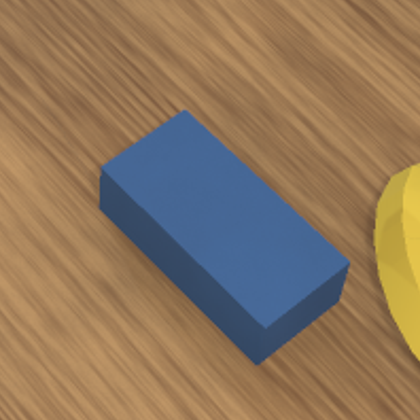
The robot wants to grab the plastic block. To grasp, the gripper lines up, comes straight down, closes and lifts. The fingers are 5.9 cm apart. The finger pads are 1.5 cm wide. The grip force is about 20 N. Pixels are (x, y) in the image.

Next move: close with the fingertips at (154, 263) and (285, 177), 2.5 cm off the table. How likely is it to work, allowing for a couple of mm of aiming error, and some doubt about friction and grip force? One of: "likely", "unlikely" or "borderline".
borderline
